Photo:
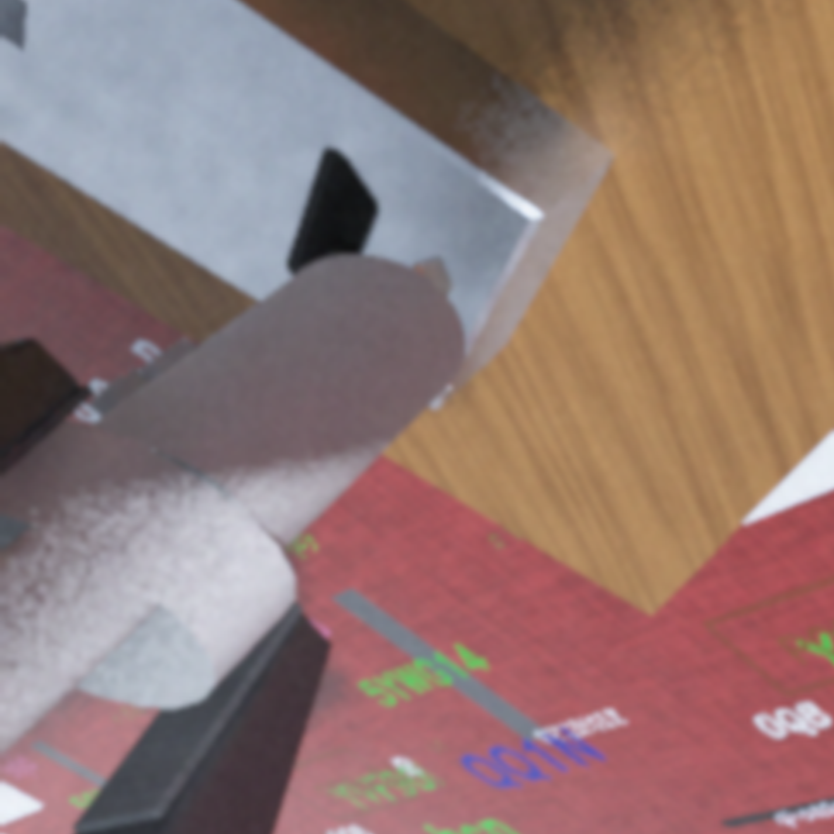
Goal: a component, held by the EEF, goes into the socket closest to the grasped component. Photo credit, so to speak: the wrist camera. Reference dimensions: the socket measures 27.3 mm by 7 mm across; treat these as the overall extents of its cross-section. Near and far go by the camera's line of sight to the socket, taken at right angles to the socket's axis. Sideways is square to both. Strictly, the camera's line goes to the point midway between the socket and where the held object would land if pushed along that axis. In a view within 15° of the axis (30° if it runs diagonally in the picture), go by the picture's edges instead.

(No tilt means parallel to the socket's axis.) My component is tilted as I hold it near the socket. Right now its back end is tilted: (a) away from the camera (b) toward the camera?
b

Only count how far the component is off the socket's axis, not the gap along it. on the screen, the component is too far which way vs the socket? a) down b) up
a

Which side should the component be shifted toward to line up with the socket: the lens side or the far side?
the far side

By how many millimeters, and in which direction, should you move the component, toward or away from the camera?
11.8 mm away from the camera

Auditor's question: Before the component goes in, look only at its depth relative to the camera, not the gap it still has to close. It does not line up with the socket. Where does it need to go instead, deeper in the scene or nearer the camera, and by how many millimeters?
Deeper in the scene, 11.8 mm

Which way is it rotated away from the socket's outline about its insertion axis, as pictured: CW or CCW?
CW

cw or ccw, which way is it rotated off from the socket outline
cw

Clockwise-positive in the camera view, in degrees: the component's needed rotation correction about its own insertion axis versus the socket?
-13°
